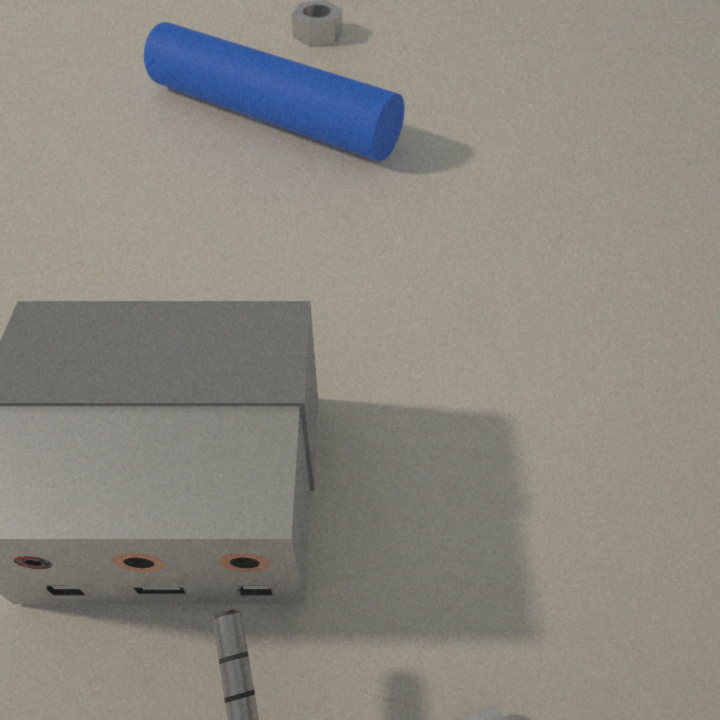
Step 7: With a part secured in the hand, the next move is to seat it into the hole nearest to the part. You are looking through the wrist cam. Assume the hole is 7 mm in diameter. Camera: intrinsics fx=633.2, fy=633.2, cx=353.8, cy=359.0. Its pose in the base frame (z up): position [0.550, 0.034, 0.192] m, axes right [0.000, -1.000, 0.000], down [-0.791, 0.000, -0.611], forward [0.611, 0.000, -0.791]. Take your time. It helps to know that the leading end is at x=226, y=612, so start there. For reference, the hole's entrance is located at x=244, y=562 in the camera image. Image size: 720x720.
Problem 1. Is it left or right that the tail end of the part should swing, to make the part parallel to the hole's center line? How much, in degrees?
Left, 16.4 deg

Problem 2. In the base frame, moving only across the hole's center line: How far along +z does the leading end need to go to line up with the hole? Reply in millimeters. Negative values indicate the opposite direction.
1

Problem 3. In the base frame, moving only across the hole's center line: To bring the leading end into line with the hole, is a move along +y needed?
No

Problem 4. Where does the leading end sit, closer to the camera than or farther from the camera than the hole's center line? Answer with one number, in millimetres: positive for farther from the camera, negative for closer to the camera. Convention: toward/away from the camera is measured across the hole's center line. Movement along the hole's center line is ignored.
1

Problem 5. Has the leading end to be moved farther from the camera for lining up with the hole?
No

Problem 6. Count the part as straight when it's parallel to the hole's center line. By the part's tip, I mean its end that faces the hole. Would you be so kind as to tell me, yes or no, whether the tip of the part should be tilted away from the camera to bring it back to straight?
Yes

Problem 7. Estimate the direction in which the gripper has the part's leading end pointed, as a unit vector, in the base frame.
[0.94, 0.25, 0.22]

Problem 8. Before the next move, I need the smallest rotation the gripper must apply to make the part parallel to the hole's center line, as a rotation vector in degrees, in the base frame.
[0, 13, -14]

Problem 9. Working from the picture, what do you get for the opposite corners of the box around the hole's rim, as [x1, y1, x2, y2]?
[229, 557, 259, 568]

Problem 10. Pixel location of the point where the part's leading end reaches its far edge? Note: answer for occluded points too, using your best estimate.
x=225, y=613

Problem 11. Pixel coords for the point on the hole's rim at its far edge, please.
x=244, y=568

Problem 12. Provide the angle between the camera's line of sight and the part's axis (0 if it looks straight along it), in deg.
84.4 deg

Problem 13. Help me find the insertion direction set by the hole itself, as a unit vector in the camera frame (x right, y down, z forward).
[0.00, -0.79, 0.61]

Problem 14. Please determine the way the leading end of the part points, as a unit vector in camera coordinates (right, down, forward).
[-0.25, -0.88, 0.41]

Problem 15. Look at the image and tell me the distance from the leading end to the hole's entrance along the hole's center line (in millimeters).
11 mm

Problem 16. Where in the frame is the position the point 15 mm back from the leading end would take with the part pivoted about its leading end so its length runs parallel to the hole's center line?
x=217, y=687

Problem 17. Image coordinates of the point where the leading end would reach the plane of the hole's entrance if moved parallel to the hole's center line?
x=232, y=564
